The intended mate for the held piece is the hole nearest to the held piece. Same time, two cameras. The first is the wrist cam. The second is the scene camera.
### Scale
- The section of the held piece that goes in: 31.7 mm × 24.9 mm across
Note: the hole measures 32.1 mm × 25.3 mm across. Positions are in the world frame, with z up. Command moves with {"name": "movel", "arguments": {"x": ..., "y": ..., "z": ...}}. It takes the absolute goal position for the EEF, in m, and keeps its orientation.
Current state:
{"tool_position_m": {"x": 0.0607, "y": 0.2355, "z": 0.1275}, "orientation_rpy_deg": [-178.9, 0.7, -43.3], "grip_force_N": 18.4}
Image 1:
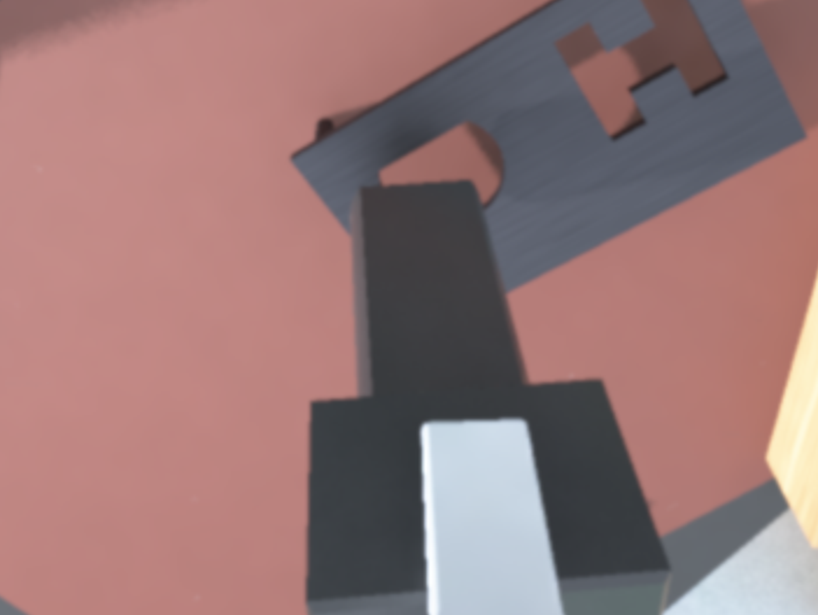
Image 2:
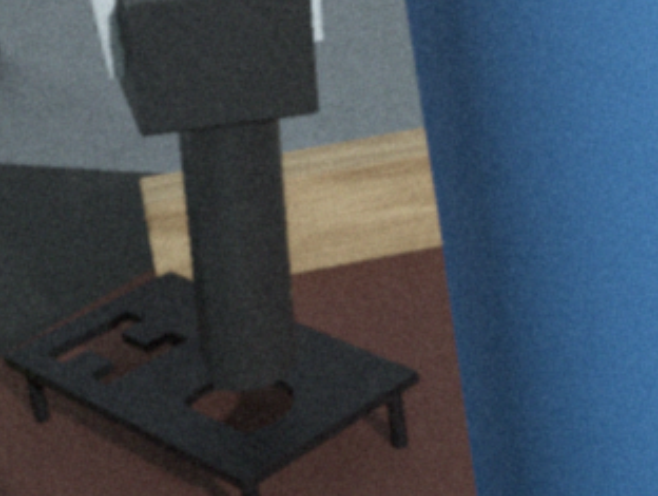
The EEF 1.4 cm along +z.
{"name": "movel", "arguments": {"x": 0.0607, "y": 0.2355, "z": 0.1415}}
